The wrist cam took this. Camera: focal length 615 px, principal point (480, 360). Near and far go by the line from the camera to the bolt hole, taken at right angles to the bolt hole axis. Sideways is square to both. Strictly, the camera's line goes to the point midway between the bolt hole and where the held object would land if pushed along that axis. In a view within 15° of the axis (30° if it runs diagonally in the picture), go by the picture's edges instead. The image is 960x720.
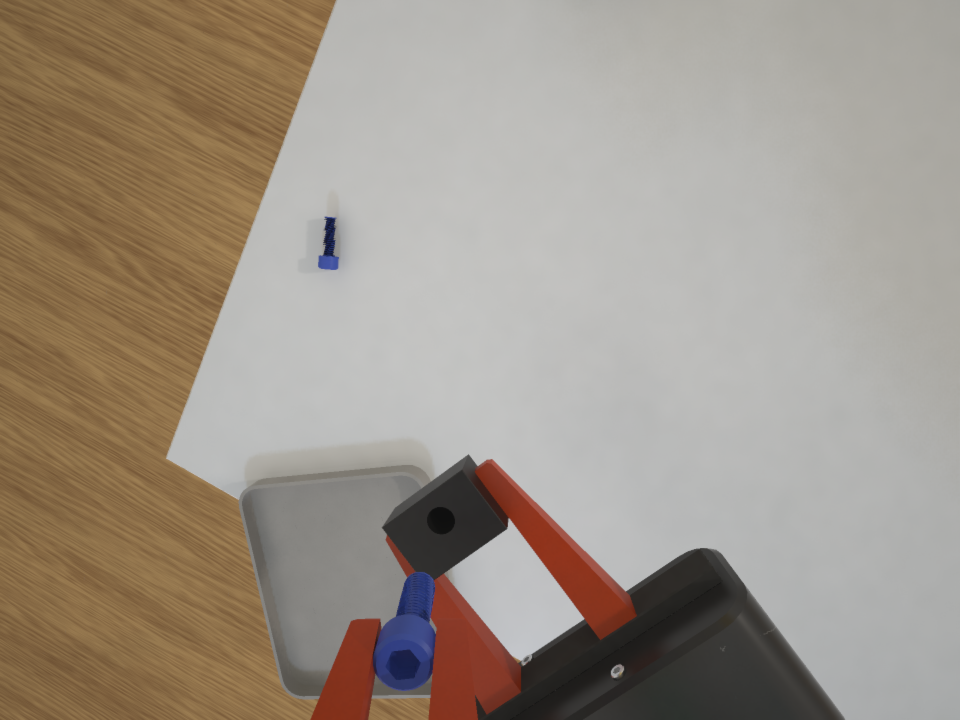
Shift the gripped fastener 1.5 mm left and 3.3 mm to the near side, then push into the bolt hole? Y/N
No. Swing the gripped fastener's back end 5 deg left, pivoting on its tip. Then make that move, and guide it straight in.
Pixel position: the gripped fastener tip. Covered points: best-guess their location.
(419, 585)
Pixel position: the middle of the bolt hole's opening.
(440, 520)
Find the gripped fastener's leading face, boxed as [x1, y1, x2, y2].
[404, 571, 435, 600]
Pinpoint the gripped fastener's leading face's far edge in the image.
(414, 599)
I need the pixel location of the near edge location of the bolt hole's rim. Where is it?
(446, 508)
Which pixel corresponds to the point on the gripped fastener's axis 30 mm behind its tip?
(404, 658)
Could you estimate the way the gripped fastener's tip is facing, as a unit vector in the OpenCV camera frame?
[0.01, -0.13, 0.99]
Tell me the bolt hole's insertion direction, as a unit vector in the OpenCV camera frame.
[0.09, -0.10, 0.99]
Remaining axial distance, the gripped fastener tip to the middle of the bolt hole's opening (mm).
36.2 mm
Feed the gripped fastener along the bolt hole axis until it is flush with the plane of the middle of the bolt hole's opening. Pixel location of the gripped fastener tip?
(441, 532)
